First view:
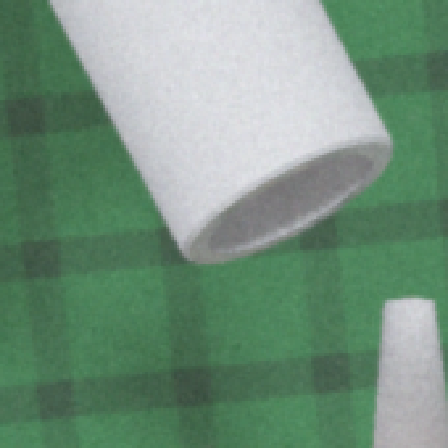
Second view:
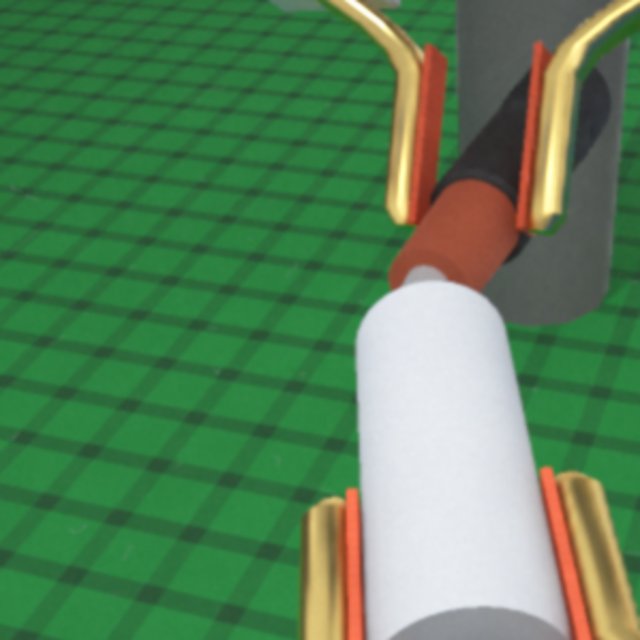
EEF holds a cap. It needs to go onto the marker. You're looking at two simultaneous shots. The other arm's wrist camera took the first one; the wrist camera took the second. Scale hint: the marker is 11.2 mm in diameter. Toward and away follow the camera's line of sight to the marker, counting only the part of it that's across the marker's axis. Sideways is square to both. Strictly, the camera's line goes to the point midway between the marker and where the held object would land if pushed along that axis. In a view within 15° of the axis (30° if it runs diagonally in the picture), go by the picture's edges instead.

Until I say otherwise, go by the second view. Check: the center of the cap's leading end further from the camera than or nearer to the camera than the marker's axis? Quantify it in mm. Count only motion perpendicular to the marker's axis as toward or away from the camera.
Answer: 7.5 mm nearer

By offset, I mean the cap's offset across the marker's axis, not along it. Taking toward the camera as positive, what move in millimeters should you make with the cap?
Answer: -7.5 mm

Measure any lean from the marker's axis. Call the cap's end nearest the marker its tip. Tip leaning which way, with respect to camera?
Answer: Away from the camera.

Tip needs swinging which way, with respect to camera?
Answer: Toward the camera.

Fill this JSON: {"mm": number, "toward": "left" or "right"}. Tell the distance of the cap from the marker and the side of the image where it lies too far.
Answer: {"mm": 3.8, "toward": "right"}
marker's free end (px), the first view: (409, 303)
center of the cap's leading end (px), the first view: (290, 205)
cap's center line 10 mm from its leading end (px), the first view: (217, 65)
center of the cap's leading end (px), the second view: (431, 345)
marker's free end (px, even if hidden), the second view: (392, 337)
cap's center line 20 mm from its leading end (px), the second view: (447, 474)
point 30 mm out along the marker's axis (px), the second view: (260, 517)
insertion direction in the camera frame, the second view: [0.38, -0.63, 0.68]
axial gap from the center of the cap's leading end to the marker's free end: 5.8 mm
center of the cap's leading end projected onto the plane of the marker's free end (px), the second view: (452, 314)
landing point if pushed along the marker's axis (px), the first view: (293, 296)

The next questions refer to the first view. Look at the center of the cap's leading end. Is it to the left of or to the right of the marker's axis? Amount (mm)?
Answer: 7.6 mm left

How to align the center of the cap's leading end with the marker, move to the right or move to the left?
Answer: right
